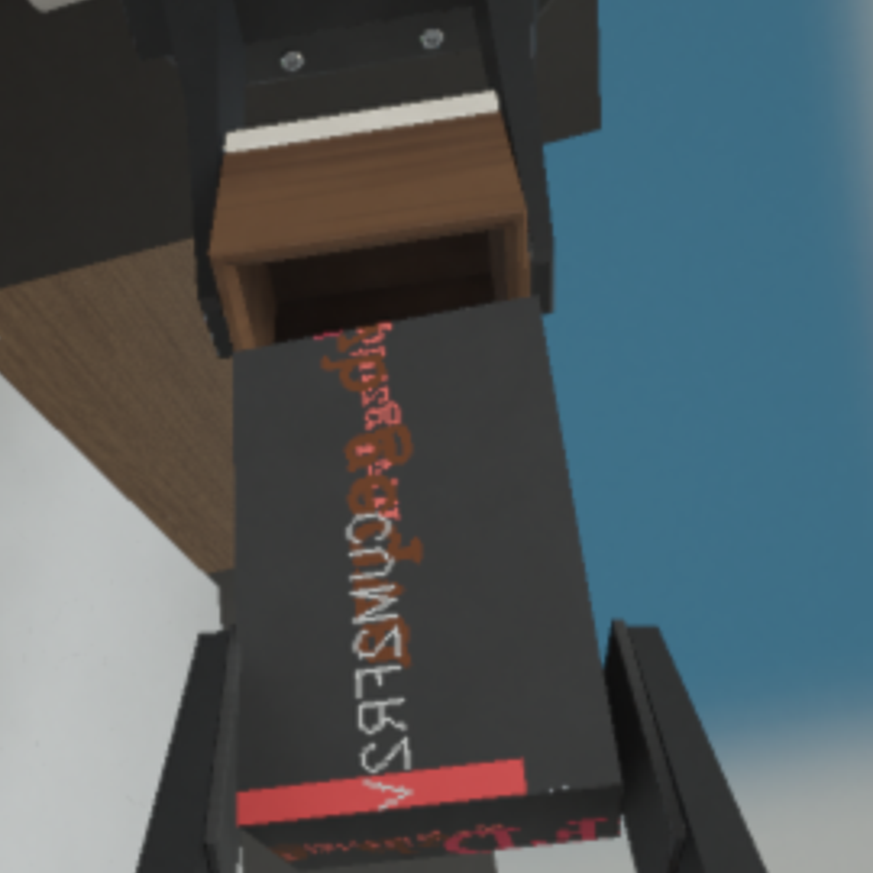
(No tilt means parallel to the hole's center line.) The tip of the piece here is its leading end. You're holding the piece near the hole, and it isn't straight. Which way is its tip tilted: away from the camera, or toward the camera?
toward
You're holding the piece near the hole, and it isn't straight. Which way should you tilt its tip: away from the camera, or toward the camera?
away
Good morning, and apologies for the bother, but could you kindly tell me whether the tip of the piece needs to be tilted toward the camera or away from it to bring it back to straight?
Away
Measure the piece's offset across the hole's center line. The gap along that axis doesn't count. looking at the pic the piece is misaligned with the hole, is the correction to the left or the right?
to the left
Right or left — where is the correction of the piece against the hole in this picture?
Left
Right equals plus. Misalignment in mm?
2.3 mm
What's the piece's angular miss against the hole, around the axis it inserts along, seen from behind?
4 degrees counterclockwise
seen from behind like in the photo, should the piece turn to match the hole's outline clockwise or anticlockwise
clockwise
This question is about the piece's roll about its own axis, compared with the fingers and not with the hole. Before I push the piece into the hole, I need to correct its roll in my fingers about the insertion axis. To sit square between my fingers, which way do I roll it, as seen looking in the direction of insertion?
Clockwise
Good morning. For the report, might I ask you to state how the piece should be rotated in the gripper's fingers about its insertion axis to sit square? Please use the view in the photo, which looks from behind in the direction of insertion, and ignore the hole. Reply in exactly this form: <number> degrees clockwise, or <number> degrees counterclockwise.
11 degrees clockwise
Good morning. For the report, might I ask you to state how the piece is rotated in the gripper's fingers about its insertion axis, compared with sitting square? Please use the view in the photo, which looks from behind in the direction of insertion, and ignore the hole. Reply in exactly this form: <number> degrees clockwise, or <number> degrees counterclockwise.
11 degrees counterclockwise
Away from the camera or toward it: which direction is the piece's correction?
Away from the camera.
